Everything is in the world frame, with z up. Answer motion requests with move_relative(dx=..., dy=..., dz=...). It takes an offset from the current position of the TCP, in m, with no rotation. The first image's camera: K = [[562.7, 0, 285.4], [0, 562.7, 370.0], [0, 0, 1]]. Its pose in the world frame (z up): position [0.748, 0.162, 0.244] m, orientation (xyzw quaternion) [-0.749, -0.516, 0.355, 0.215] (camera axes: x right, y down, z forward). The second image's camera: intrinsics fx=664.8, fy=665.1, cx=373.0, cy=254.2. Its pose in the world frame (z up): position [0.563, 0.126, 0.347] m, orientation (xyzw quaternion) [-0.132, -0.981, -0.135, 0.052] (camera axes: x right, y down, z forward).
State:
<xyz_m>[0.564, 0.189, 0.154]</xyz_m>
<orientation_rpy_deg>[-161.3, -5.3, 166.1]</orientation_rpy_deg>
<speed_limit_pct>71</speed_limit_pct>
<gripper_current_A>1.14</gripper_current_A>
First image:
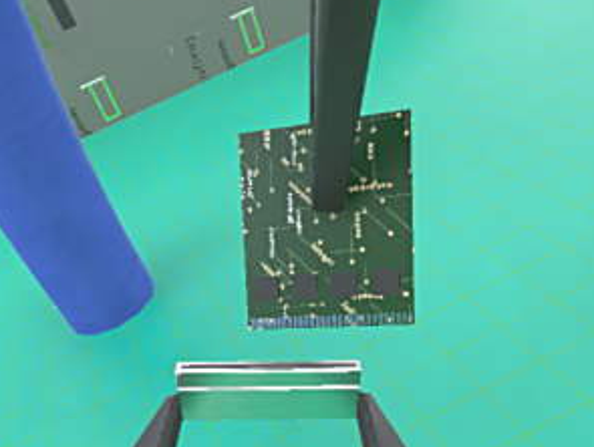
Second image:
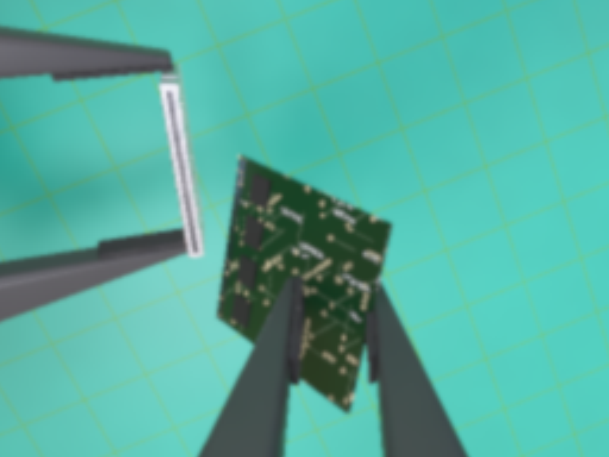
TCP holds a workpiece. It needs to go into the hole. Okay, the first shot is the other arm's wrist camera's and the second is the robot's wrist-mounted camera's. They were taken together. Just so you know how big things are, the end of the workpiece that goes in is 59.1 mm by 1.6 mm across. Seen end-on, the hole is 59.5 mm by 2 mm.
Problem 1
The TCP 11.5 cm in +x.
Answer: move_relative(dx=0.115, dy=0.000, dz=0.000)
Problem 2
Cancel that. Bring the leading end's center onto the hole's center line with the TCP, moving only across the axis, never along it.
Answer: move_relative(dx=0.008, dy=-0.022, dz=0.007)
